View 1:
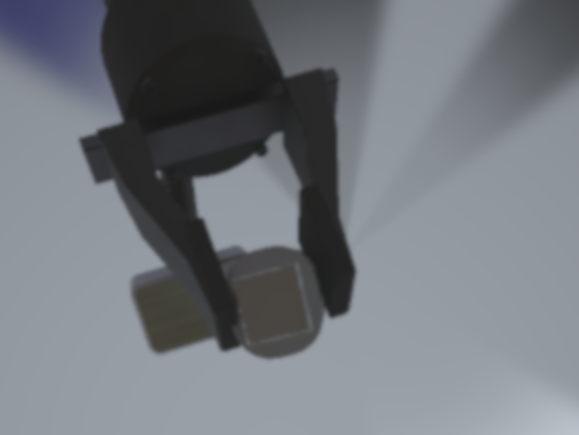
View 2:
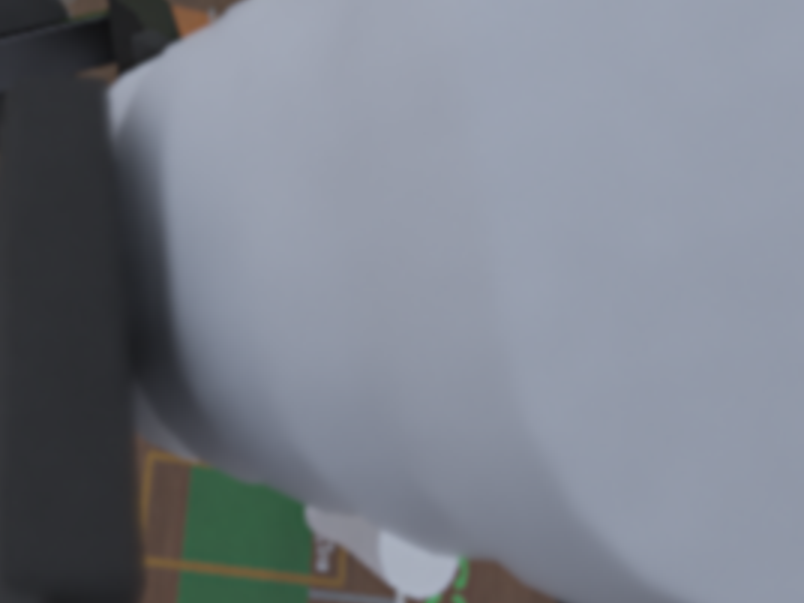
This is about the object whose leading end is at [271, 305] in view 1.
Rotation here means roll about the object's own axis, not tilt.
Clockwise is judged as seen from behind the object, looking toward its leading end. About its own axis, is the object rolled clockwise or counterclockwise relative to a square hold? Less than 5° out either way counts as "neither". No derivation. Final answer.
neither
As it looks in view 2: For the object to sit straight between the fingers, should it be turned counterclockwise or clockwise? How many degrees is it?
2° clockwise
